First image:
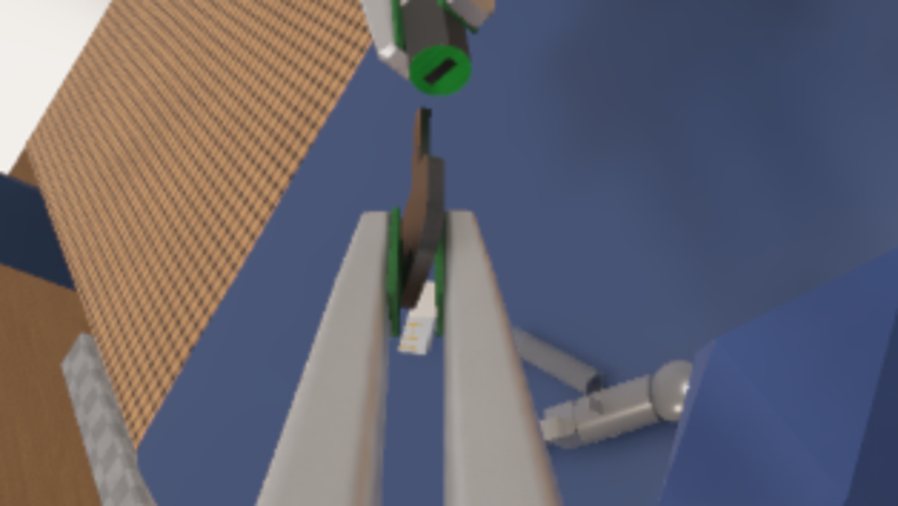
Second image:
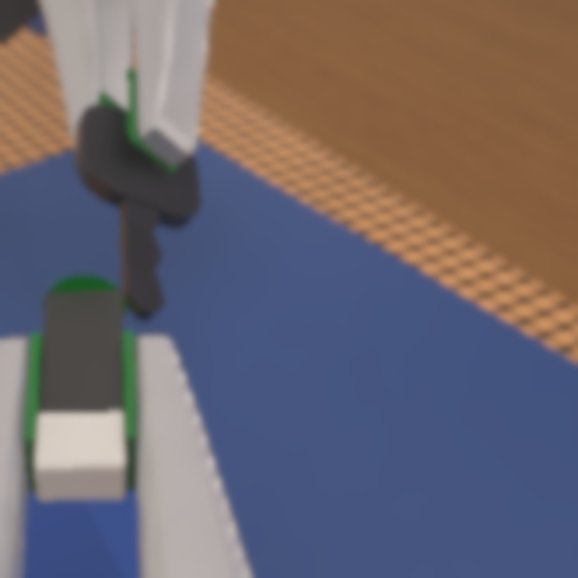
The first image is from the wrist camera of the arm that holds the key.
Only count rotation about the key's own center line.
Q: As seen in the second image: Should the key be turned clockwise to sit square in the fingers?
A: yes
